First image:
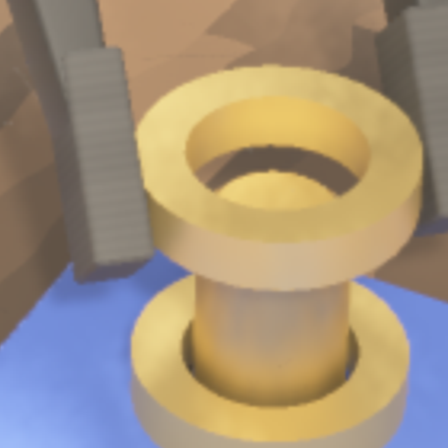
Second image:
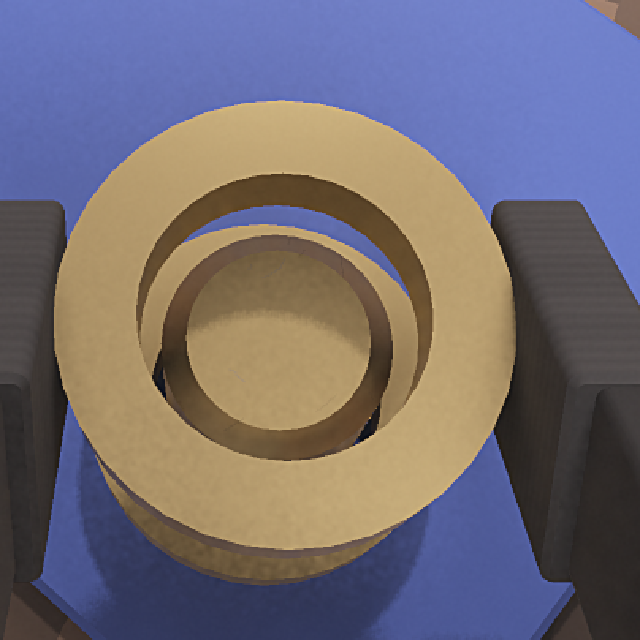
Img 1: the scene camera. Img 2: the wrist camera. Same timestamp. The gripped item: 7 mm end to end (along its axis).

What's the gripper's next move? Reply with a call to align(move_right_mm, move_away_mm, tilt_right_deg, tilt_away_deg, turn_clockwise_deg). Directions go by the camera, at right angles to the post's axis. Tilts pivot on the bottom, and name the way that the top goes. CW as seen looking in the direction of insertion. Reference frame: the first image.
align(0.0, -0.1, 0, 0, 0)
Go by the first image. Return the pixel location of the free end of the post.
(275, 209)
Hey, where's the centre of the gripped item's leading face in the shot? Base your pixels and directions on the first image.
(275, 200)
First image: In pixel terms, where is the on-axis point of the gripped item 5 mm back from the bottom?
(277, 166)
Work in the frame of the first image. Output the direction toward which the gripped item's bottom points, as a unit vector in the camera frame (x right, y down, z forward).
[0.01, 0.79, 0.61]
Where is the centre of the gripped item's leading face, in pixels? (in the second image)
(279, 336)
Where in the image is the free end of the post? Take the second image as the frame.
(278, 338)
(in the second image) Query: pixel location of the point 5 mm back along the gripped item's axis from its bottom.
(282, 319)
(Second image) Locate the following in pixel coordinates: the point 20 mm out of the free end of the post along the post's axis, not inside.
(295, 262)
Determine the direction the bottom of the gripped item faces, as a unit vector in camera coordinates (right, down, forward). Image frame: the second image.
[0.00, 0.34, 0.94]
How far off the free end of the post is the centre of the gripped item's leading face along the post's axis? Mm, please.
1.2 mm
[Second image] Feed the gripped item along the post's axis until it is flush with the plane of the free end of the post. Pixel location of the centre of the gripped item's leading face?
(278, 340)
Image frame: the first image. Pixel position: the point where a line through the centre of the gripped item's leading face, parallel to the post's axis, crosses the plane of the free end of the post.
(275, 209)
